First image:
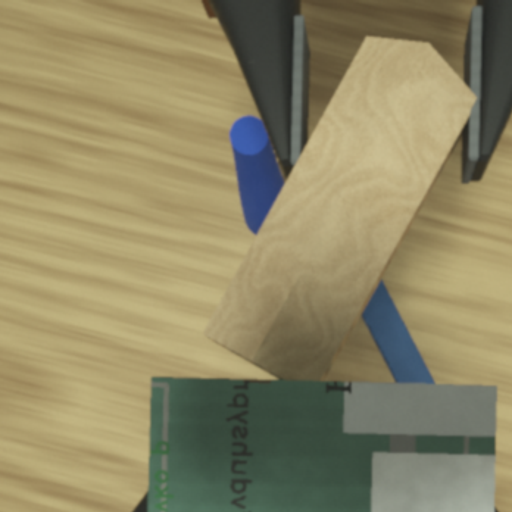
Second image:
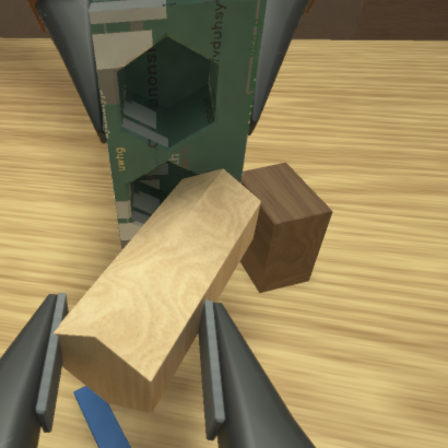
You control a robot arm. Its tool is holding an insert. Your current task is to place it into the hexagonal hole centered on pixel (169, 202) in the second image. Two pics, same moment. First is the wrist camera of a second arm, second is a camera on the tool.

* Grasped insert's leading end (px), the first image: [261, 368]
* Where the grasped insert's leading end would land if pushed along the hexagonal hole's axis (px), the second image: [215, 193]
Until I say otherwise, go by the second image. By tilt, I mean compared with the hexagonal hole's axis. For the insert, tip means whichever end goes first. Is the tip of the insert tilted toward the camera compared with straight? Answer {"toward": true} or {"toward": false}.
{"toward": false}
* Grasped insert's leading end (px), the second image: [217, 209]
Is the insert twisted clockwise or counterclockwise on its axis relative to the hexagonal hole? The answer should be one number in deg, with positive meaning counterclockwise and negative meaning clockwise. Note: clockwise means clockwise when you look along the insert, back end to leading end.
-1
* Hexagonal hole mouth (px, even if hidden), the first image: [330, 406]
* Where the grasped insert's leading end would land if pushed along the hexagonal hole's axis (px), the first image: [260, 404]
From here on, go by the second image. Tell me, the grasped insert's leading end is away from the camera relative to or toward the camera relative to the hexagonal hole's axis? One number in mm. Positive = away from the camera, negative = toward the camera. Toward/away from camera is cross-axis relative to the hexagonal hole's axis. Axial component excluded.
-1.4
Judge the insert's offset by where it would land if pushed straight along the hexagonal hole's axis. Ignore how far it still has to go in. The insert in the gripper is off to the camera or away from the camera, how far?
To the camera, 1.4 mm.
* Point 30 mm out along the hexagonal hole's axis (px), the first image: [333, 276]
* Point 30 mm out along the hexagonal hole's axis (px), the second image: [171, 264]
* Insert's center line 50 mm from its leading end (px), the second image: [144, 314]
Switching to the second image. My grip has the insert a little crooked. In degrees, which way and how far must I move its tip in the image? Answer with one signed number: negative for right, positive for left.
28°
